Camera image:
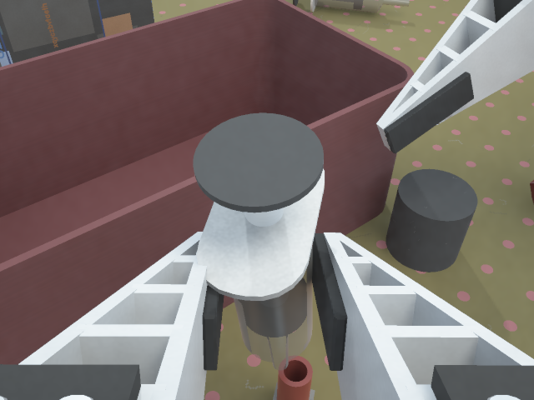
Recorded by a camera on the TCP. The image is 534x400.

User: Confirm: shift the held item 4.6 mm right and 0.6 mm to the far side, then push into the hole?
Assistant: No. Swing the held item's top 4° right and 7° to the far side, pivoting on its tip. Then make that move, and guide it straight in.
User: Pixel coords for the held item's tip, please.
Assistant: (280,362)
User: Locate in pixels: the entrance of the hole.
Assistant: (295,370)
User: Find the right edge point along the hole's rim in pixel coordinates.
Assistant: (307,371)
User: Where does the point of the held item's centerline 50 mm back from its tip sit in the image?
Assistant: (270,270)
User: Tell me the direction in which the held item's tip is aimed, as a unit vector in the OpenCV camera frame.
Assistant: [0.06, 0.64, 0.76]
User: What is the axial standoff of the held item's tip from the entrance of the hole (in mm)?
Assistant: 4.7 mm
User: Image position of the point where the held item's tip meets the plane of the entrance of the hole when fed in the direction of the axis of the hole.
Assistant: (279,371)
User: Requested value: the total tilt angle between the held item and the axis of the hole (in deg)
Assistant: 8°
